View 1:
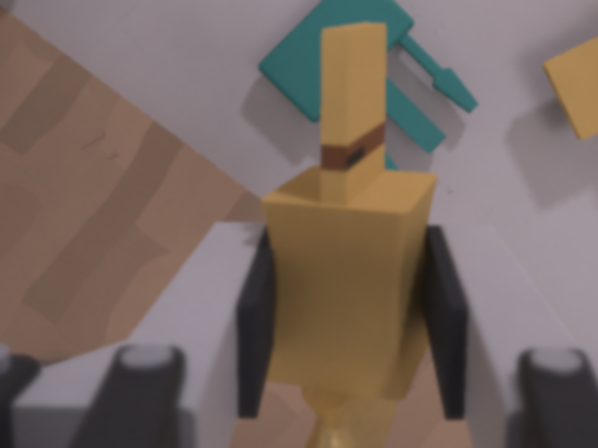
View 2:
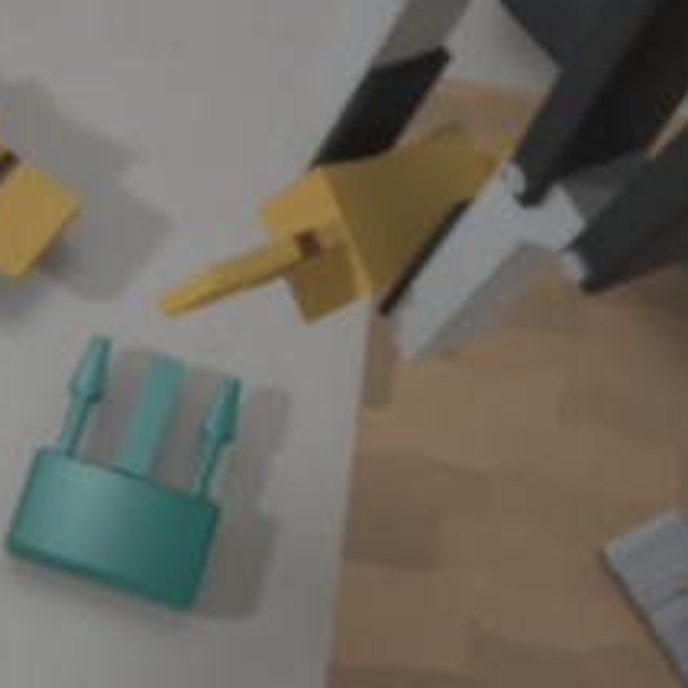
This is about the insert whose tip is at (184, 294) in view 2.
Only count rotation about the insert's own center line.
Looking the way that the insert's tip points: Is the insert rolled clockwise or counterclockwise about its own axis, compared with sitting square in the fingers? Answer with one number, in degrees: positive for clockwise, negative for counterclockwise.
-16

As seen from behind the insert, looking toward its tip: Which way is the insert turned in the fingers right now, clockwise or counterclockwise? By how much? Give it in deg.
Counterclockwise, 16°
